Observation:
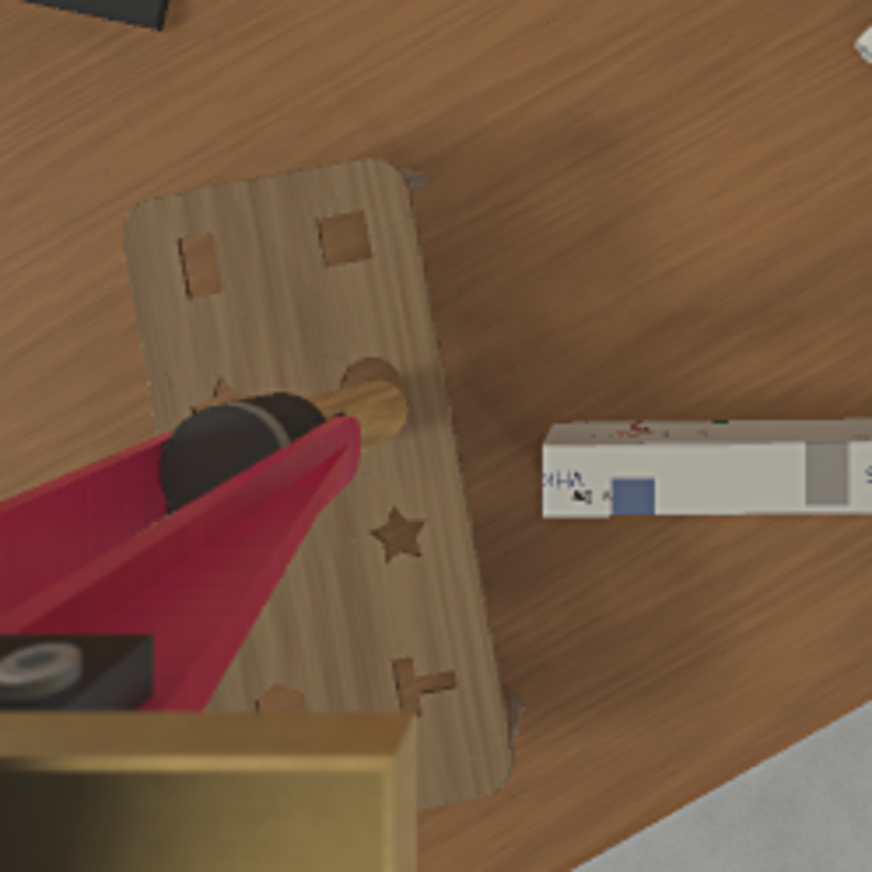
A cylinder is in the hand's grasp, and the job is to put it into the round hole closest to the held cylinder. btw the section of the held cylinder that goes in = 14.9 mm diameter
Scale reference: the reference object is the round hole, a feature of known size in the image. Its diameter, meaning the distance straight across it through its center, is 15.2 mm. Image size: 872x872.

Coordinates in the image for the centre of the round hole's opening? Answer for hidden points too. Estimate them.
(371, 387)
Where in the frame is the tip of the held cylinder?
(378, 410)
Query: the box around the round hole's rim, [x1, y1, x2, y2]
[341, 356, 402, 417]
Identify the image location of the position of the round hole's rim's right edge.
(402, 387)
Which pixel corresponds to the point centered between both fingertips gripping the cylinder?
(288, 441)
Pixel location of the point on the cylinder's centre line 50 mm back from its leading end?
(300, 439)
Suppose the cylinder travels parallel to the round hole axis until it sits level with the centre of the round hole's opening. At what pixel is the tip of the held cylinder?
(379, 410)
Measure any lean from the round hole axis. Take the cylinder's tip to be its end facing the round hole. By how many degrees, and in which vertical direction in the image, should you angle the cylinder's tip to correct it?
5.9° up
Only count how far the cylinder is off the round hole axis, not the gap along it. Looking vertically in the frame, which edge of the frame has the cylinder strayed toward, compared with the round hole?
The bottom edge
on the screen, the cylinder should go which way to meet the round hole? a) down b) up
b
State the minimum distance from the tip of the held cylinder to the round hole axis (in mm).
5.9 mm
